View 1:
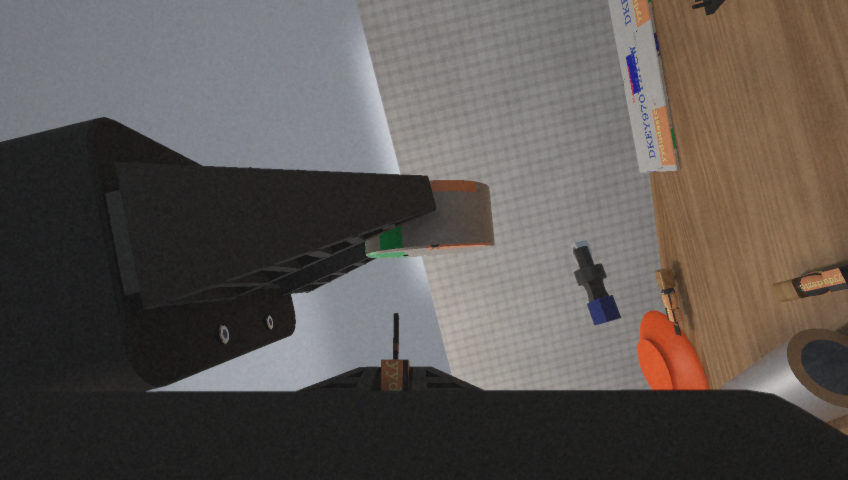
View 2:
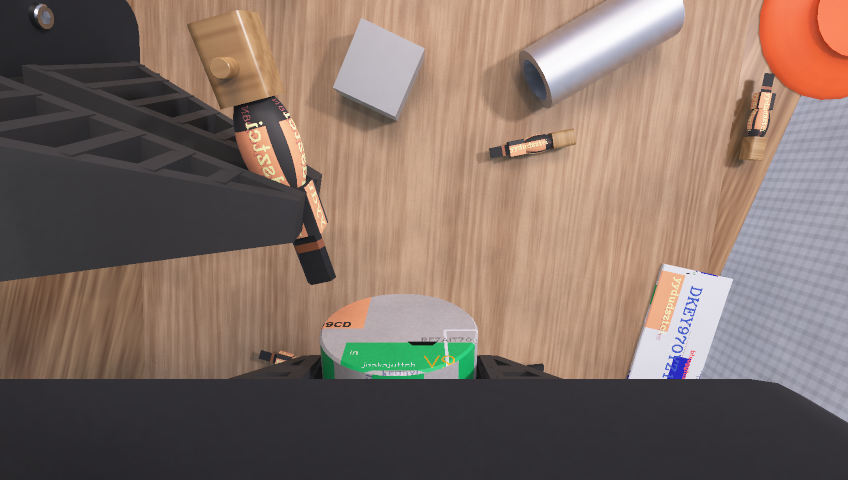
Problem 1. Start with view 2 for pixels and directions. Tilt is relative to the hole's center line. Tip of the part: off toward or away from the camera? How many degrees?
Away, 3°
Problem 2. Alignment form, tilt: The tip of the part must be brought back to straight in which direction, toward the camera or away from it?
The tip must be brought back 3° toward the camera.
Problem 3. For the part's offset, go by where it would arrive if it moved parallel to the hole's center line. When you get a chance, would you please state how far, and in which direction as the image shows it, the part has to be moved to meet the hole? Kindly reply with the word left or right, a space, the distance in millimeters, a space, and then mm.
right 22 mm
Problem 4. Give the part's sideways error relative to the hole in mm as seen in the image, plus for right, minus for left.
-22 mm
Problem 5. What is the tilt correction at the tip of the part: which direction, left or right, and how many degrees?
Left, 14°
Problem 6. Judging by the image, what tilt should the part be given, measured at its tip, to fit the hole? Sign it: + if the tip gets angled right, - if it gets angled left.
-14°
